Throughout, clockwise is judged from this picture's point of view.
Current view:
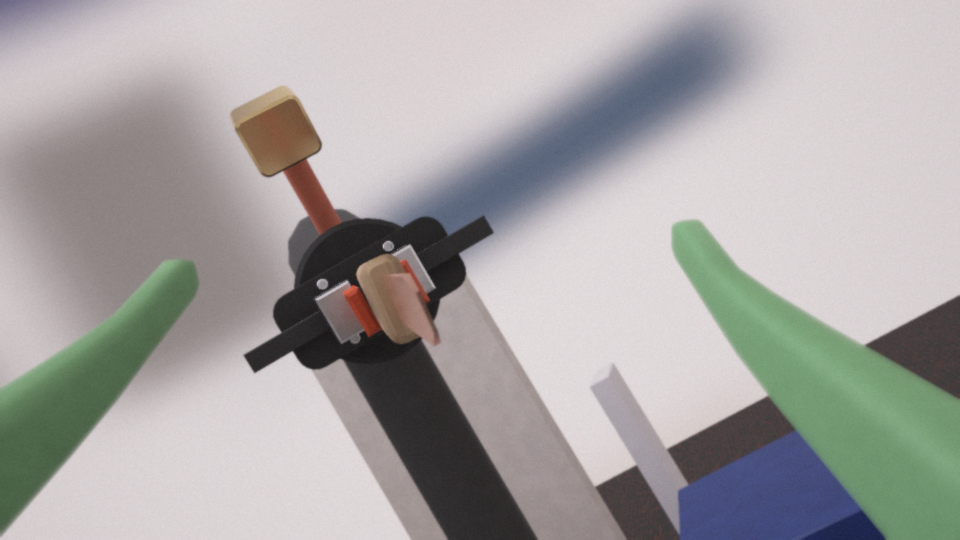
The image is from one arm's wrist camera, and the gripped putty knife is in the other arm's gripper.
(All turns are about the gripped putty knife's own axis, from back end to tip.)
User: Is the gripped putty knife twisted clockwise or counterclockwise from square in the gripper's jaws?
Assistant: Clockwise
